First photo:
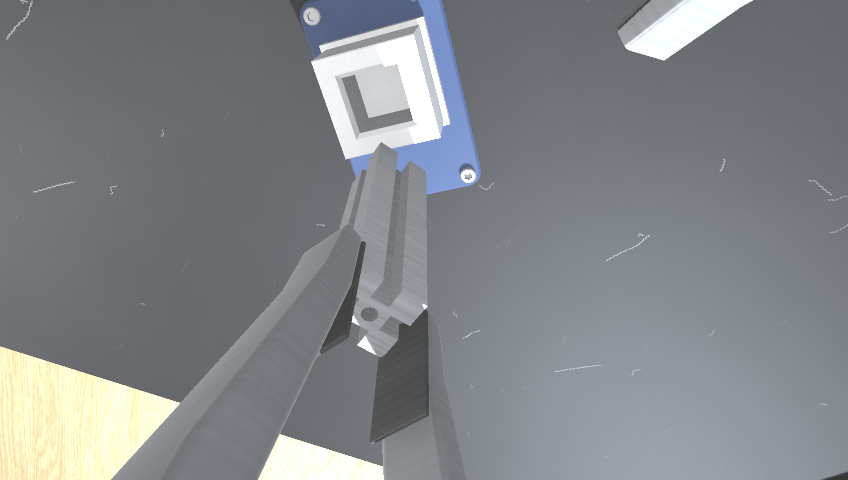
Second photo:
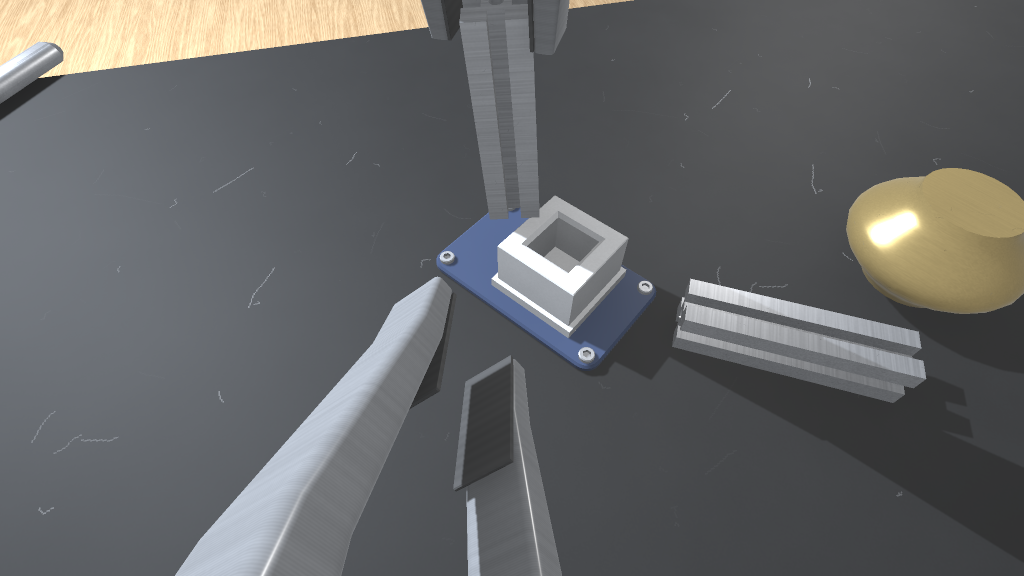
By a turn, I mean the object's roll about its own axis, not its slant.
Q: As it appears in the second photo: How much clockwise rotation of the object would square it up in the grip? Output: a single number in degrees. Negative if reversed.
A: 18.9

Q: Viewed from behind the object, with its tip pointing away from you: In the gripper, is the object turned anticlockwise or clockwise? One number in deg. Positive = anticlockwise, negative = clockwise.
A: 18.9

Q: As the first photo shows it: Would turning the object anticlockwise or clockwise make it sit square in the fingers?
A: clockwise
